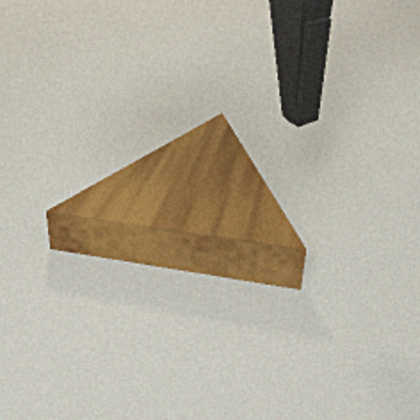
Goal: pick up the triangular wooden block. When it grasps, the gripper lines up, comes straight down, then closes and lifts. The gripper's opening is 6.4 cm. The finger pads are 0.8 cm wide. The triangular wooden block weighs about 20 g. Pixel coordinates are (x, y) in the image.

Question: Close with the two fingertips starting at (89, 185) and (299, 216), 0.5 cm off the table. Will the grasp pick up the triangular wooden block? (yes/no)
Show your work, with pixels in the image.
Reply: Way in: clear.
The fingers overlap it by 0.7 cm from their tips.
Width at the pads: 4.7 cm
Once gripped, the pads press on it about 25° from head-on.
Weight: about 20 g
Center of mass: (190, 198), 0.0 cm horizontally from the middle of where it's gripped
The pads can hold that.
Answer: yes
